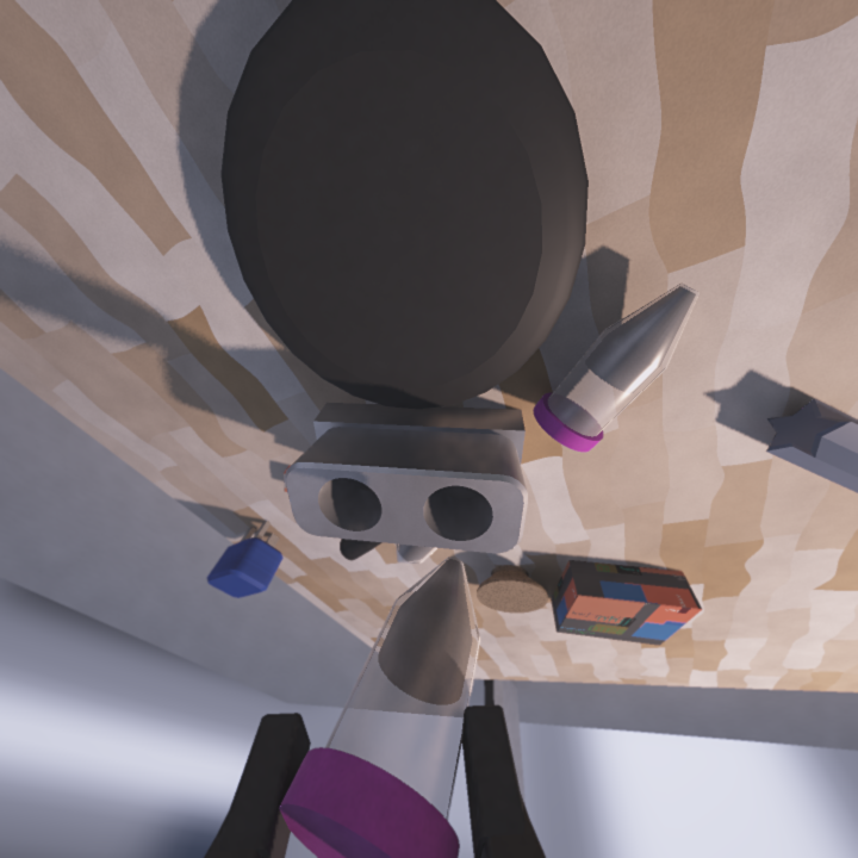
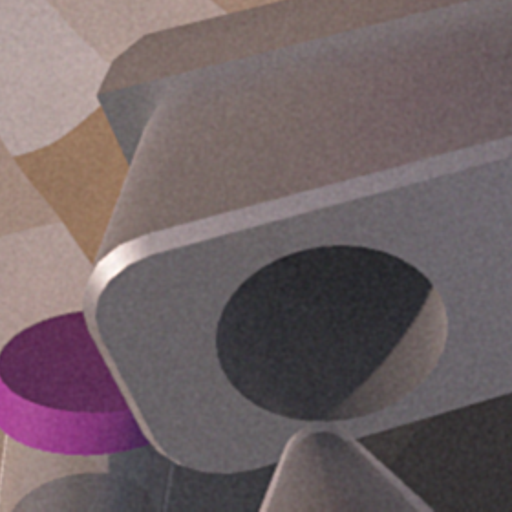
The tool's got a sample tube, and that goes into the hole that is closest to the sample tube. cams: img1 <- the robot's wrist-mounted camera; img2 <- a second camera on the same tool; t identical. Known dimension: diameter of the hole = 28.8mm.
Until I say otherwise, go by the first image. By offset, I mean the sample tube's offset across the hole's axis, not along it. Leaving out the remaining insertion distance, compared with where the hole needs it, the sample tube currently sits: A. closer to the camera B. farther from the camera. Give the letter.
B

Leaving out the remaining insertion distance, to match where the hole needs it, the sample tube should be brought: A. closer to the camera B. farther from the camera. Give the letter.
A

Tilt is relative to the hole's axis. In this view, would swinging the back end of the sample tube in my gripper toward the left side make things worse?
Yes

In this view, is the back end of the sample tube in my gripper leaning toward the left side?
Yes
